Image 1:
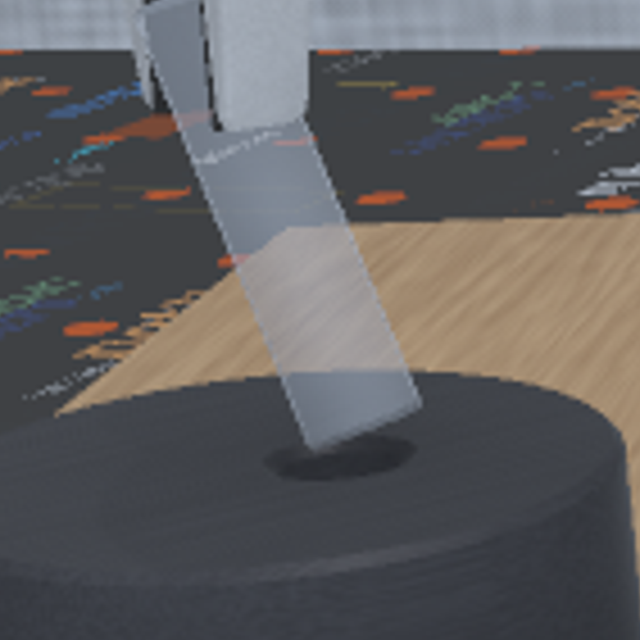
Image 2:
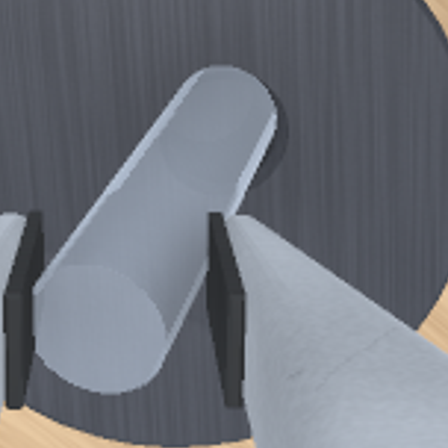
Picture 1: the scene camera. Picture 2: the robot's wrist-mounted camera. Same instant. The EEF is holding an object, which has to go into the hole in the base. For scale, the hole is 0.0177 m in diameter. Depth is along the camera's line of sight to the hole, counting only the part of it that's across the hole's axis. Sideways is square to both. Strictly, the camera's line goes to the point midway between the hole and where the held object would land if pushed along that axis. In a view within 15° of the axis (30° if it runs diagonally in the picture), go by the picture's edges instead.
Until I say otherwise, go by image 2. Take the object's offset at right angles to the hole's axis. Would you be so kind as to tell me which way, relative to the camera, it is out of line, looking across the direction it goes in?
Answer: Toward the camera
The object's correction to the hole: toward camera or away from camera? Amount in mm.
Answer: Away from camera, 4 mm.
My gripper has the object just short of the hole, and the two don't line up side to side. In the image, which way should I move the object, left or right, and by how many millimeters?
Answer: Left, 2 mm
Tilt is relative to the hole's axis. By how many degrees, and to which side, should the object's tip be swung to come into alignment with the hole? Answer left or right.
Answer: 21.8 degrees, left
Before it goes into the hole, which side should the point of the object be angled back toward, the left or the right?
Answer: It should be angled back toward the left.
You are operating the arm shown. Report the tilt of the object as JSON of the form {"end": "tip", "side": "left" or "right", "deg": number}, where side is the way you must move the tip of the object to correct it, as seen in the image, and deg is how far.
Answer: {"end": "tip", "side": "left", "deg": 21.8}
